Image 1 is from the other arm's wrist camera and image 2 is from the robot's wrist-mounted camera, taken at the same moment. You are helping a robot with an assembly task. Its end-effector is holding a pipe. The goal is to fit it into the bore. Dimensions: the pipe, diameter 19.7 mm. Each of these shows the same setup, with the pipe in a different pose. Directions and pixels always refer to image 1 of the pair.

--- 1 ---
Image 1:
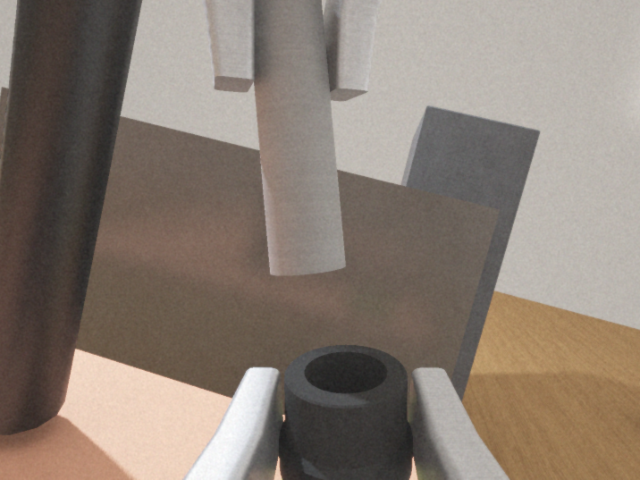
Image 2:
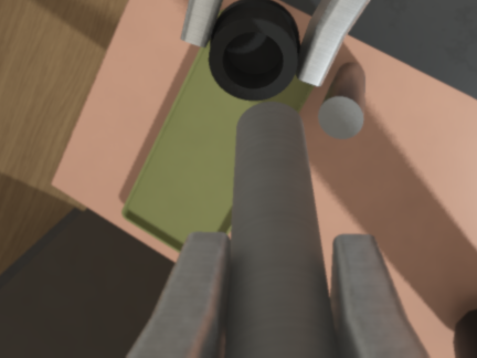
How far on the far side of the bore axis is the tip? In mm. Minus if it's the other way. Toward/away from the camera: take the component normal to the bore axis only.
+10.3
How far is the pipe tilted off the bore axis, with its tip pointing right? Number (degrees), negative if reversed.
+5
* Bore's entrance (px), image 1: (345, 370)

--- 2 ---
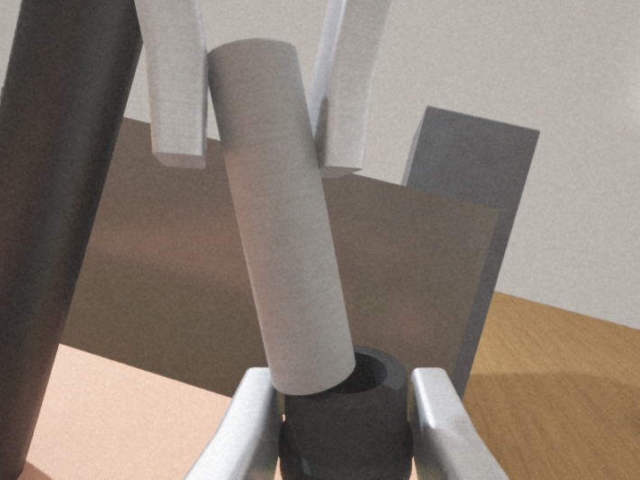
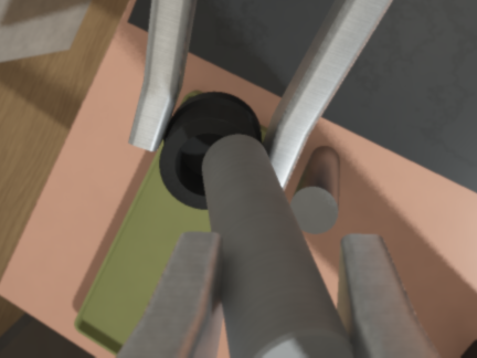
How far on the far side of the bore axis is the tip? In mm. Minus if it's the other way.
-3.0
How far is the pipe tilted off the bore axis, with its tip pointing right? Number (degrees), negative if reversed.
+10
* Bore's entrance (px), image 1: (345, 370)

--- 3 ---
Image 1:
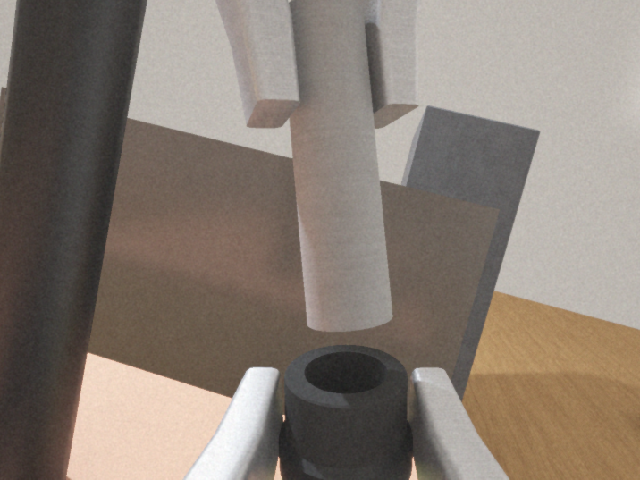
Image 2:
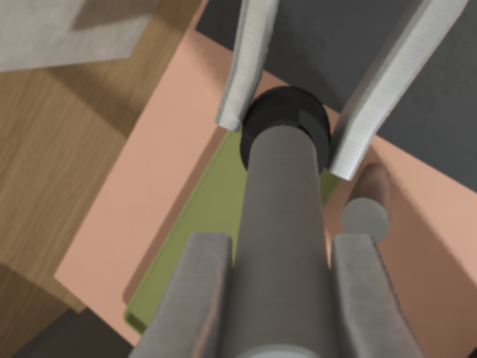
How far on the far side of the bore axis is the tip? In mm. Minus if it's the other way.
-3.2
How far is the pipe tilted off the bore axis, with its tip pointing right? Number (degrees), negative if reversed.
+5
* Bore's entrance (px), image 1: (345, 370)

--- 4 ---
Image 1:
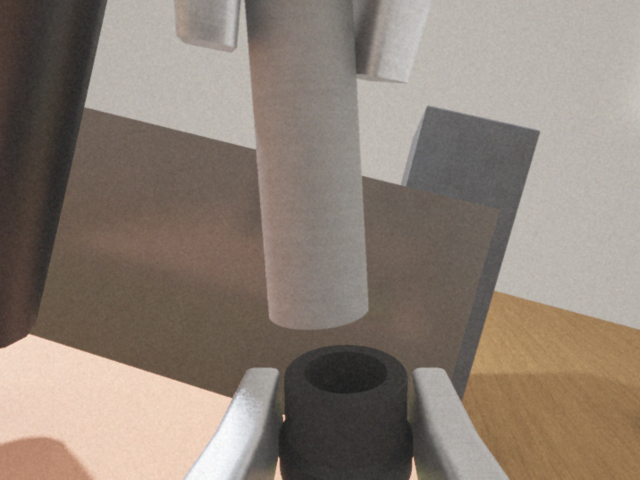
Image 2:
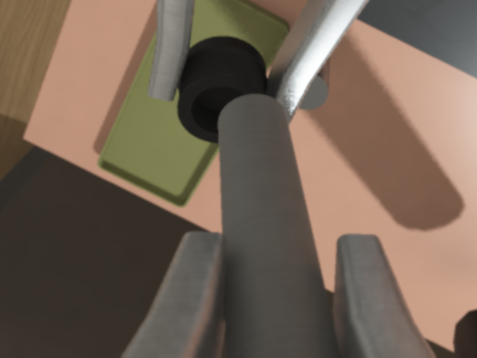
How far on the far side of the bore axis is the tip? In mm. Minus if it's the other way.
-14.5
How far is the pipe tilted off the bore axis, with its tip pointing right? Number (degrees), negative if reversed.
+3
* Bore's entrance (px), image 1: (345, 370)

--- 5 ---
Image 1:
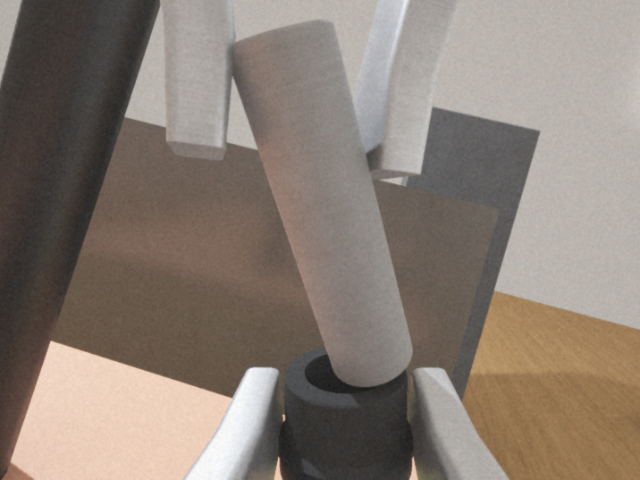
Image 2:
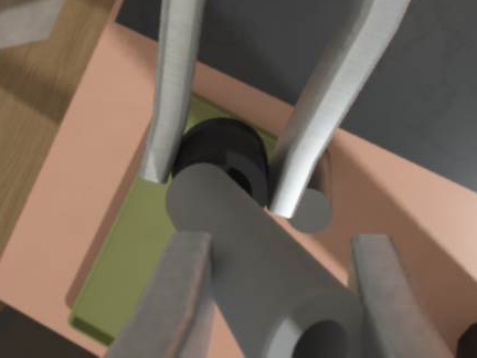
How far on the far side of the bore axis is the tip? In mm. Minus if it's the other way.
-0.3
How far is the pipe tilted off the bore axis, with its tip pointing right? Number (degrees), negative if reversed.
+14
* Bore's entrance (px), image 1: (345, 370)
